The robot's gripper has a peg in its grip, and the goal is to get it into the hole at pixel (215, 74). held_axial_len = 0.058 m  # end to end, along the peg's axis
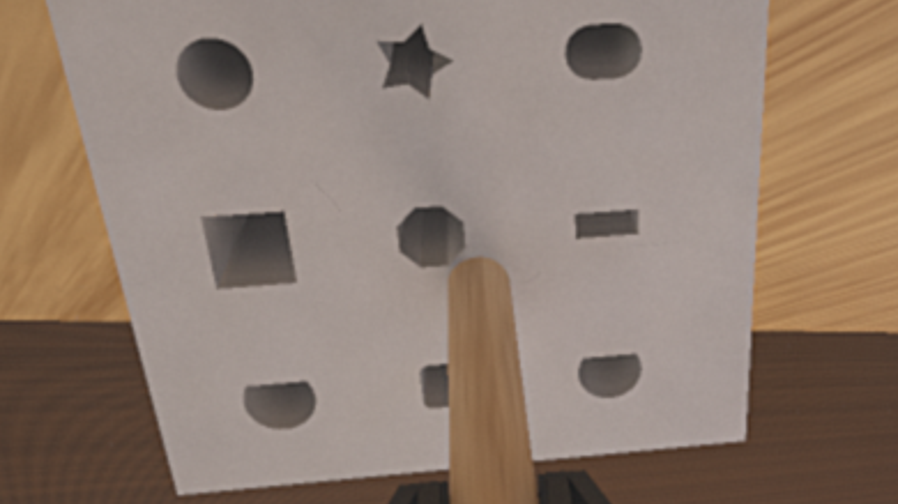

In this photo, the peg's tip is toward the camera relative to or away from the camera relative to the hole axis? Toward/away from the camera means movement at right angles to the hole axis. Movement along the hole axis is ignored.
Away

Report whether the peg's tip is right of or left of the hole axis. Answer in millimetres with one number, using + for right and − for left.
32.6

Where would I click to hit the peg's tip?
[478, 285]

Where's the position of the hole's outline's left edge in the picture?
[176, 65]

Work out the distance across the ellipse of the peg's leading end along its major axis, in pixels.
63 px

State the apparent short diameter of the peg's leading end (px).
55 px

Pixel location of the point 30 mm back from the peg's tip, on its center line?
[489, 432]

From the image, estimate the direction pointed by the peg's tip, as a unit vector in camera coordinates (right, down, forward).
[-0.13, -0.46, 0.88]

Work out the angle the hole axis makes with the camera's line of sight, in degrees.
20°

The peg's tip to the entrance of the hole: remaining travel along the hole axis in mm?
0.2 mm

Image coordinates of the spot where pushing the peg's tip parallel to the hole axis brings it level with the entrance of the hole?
[478, 284]

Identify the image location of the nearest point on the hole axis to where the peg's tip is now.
[214, 75]

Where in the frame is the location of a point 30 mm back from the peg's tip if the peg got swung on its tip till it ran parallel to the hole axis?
[487, 432]

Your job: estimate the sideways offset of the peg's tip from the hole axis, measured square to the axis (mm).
37.3 mm
